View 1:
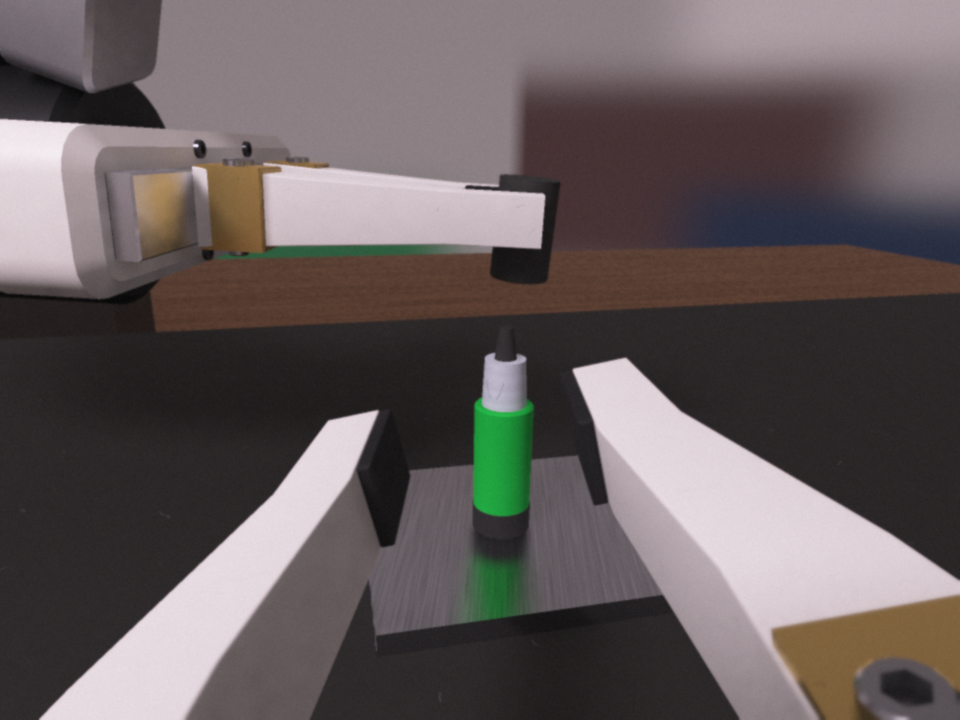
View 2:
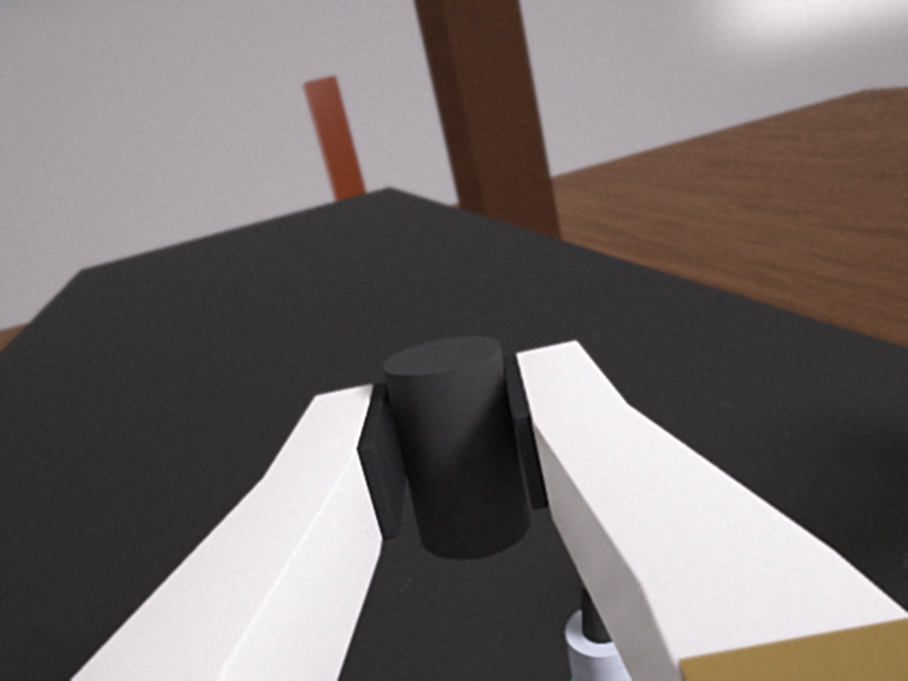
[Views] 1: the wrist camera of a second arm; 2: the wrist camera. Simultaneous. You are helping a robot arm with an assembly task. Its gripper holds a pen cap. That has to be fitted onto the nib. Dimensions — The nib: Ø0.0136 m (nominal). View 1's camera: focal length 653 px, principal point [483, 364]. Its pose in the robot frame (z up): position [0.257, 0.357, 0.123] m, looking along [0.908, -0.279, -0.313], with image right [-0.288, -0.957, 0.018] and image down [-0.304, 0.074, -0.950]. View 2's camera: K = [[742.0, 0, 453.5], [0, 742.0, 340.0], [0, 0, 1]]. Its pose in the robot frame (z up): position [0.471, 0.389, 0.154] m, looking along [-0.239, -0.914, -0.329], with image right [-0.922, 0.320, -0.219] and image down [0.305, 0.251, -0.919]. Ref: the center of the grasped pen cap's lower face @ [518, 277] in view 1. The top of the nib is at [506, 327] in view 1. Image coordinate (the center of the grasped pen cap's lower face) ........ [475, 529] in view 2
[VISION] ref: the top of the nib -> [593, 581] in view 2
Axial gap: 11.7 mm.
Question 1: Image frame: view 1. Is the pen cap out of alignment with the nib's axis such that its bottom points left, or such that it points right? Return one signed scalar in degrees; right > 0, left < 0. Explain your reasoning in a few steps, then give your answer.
Bottom at [518, 277]
30 mm back along its center line: [530, 178]
If it were straight, that would be at [522, 177]
The difference has a component of 8.2 px right
At about 3.37 px/mm, that's 8.2 / 3.37 = 2.4 mm
Its rear end leans asin(2.4 / 30) = 5° that way, so its bottom points left
So: -5

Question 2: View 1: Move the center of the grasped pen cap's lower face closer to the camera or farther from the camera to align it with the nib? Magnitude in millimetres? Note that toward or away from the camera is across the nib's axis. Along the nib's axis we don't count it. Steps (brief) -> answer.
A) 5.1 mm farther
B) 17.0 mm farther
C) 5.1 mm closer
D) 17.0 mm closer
View 1: bottom at [518, 277], nib at [506, 327]
View 2: bottom at [475, 529], nib at [593, 581]
Let g be the gap along the axis, d the offset away from view 1's camera, and s the offset to the right in view 1
s ≈ 3.1 mm
In view 1 it looks 15.7 mm out along the axis: 0.97 g + 0.26 d = 15.7
In view 2 it looks -17.1 mm across the axis (right is positive): -1.0 d - 0.04 s = -17.1
Solving: g = 11.6 mm, d = 17.0 mm
So: D

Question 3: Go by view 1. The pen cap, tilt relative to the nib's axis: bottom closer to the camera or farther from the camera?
farther
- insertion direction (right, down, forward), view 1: [-0.02, 0.95, 0.31]
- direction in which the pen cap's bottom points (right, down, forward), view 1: [-0.10, 0.93, 0.35]
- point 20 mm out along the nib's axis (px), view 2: [572, 476]
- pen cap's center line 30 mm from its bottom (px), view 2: [441, 355]
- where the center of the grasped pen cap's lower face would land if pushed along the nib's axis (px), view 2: [489, 587]
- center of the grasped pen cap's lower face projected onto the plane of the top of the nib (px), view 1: [517, 313]
